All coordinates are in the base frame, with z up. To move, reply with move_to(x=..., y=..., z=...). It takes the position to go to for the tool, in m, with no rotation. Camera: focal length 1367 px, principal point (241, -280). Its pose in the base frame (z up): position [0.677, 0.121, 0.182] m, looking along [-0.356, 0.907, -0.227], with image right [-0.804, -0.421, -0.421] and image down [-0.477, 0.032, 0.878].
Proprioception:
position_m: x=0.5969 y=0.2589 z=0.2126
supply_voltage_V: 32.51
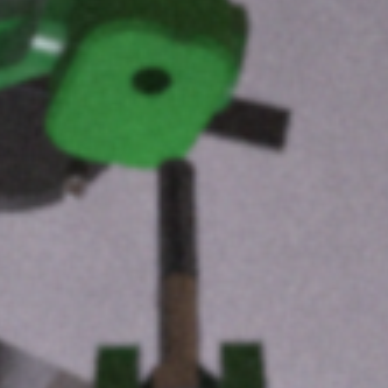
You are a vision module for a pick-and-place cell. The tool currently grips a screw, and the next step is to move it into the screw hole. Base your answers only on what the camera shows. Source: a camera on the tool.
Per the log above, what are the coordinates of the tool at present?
x=0.5969 y=0.2589 z=0.2126
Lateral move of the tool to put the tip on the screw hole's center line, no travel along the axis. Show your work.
Now at x=0.5969 y=0.2589 z=0.2126
Move by x=0.0017 y=0.0018 z=0.0022
x: 0.5969 + 0.0017 = 0.5986
y: 0.2589 + 0.0018 = 0.2607
z: 0.2126 + 0.0022 = 0.2148
Final answer: move_to(x=0.5986, y=0.2607, z=0.2148)
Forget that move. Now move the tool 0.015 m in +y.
move_to(x=0.5969, y=0.2739, z=0.2126)
